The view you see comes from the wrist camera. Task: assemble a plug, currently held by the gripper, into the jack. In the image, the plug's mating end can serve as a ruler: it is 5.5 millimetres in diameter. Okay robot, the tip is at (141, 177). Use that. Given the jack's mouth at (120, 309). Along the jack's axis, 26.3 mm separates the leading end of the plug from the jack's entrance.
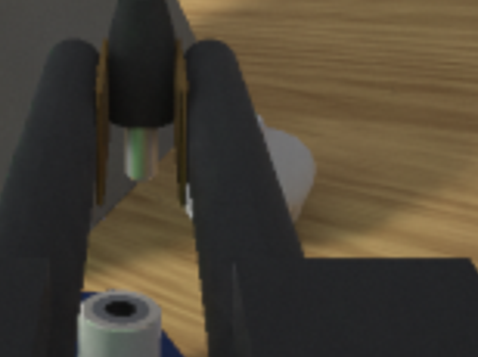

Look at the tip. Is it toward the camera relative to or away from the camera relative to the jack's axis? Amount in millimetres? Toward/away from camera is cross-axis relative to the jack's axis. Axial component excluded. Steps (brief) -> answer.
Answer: Tip at (141, 177), jack at (120, 309)
Gap along the axis ≈ 26.3 mm
Pushed straight in, it lands at (136, 309)
Its miss has a component of 0.2 px toward the camera
Scale that way ≈ 2.67 px/mm
Offset = 0.2 / 2.67 = 0.1 mm
So: toward, 0.1 mm
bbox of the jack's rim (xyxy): [104, 301, 137, 317]
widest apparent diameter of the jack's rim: 33 px
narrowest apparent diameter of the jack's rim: 16 px
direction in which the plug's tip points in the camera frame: [0.00, 0.96, 0.29]
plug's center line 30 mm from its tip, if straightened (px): (148, 12)
